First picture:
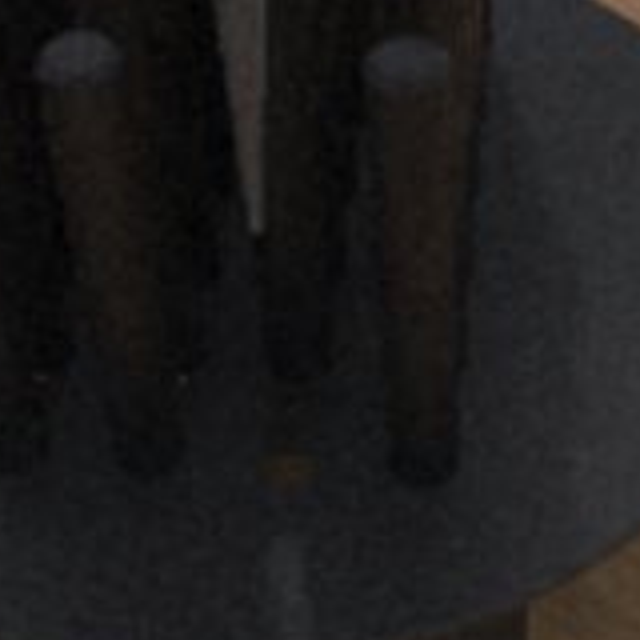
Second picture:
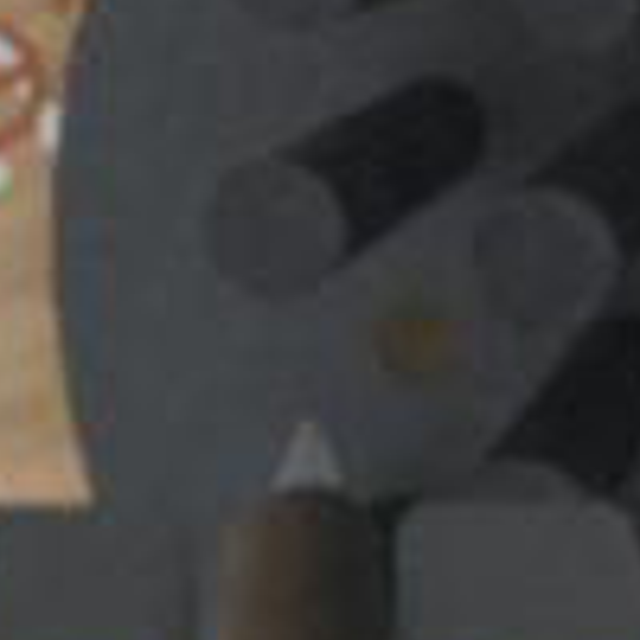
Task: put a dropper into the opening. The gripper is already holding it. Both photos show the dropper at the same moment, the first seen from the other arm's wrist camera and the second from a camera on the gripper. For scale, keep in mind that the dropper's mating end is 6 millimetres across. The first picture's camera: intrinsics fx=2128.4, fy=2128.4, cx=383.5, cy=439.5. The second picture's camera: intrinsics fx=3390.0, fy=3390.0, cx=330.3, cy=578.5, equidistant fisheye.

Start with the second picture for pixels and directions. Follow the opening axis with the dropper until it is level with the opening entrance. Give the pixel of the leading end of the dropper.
[407, 335]
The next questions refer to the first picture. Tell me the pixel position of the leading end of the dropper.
[256, 228]
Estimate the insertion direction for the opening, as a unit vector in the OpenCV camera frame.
[0.04, 0.68, 0.73]
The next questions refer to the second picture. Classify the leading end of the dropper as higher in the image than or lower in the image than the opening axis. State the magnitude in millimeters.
0.3 mm higher
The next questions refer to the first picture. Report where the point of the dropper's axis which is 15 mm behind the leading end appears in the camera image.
[246, 100]
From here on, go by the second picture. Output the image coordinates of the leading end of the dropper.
[309, 426]
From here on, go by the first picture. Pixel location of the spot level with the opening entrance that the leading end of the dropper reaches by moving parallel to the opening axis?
[283, 468]
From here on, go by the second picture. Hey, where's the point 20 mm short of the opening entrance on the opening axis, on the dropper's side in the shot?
[370, 385]
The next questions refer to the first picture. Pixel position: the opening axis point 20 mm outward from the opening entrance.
[273, 343]
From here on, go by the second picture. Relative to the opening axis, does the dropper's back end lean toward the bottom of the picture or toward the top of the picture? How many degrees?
1° down
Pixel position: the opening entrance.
[417, 340]
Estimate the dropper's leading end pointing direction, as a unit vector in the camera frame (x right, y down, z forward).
[0.00, -0.25, 0.97]
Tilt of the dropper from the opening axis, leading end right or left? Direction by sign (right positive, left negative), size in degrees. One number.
-11
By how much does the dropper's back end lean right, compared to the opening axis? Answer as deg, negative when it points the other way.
11
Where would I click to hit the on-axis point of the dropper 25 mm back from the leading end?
[307, 512]
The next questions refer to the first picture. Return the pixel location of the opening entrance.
[286, 463]
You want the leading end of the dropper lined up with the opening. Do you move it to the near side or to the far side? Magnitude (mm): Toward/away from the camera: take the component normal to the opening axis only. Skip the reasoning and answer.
0.7 mm to the far side
